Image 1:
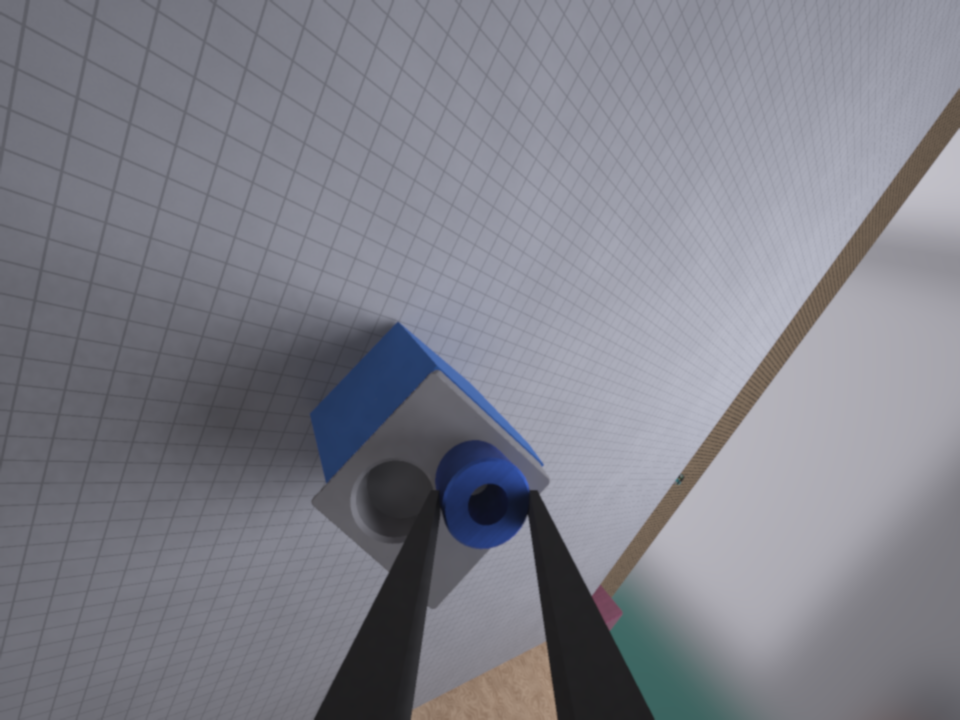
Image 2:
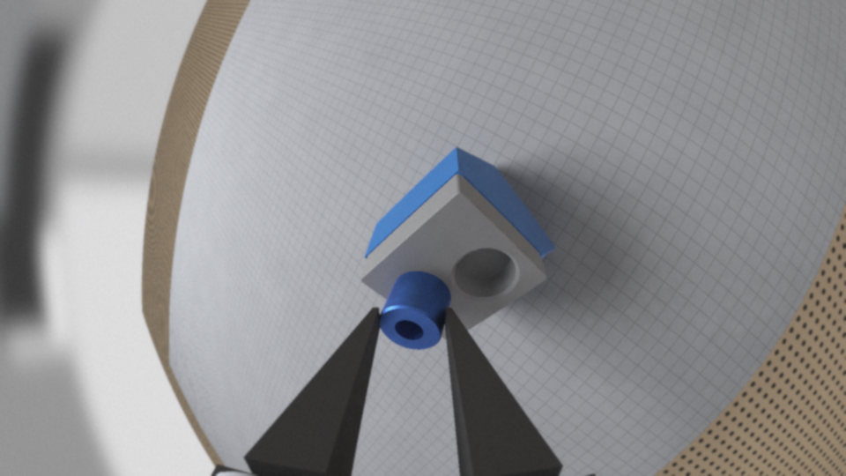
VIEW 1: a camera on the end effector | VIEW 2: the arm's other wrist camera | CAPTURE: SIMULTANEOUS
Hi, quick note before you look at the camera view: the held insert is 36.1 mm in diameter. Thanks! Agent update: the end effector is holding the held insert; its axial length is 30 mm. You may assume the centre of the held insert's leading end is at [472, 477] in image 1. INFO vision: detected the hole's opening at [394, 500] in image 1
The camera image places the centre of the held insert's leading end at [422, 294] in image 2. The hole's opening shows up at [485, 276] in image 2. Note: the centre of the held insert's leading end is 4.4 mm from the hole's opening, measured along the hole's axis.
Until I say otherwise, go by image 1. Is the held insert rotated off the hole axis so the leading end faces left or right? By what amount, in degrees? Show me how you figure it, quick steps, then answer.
Leading end at [472, 477]
30 mm back along its center line: [488, 504]
If it were straight, that would be at [475, 506]
The difference has a component of 12.5 px right
At about 2.54 px/mm, that's 12.5 / 2.54 = 4.9 mm
Its tail end leans asin(4.9 / 30) = 9° that way, so its leading end points left
Final answer: 9° left
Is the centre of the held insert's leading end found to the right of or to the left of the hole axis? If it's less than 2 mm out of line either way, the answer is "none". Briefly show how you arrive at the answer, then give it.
Leading end at [472, 477], hole at [394, 500]
Gap along the axis ≈ 4.4 mm
Pushed straight in, it lands at [472, 474]
Its miss has a component of 71.0 px right
Scale that way ≈ 2.05 px/mm
Offset = 71.0 / 2.05 = 34.6 mm
Final answer: Right
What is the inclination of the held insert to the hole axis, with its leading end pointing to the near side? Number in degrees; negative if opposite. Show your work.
Leading end at [472, 477]
30 mm back along its center line: [488, 504]
If it were straight, that would be at [475, 506]
The difference has a component of 3.5 px to the near side
At about 2.56 px/mm, that's 3.5 / 2.56 = 1.4 mm
Its tail end leans asin(1.4 / 30) = 3° that way, so its leading end points to the far side
Final answer: -3
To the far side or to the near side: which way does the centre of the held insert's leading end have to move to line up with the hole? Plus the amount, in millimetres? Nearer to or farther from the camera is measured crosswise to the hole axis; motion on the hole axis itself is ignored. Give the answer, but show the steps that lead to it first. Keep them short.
Image 1: leading end at [472, 477], hole at [394, 500]
Image 2: leading end at [422, 294], hole at [485, 276]
Let g be the gap along the axis, d the offset away from image 1's camera, and s the offset to the right in image 1
s ≈ 34.6 mm
In image 1 it looks -22.0 mm out along the axis: 0.43 g + 0.88 d - 0.2 s = -22.0
In image 2 it looks 5.6 mm out along the axis: 0.64 g - 0.7 d - 0.31 s = 5.6
Solving: g = 4.4 mm, d = -19.3 mm
Final answer: 19.3 mm to the far side
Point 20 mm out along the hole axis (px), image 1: [385, 521]
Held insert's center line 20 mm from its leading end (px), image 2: [413, 317]
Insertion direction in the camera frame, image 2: [0.07, -0.54, 0.84]
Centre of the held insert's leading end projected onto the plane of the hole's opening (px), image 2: [422, 289]
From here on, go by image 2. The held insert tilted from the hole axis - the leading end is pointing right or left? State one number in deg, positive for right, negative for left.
10
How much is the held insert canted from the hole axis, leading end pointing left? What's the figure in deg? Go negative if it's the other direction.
-10
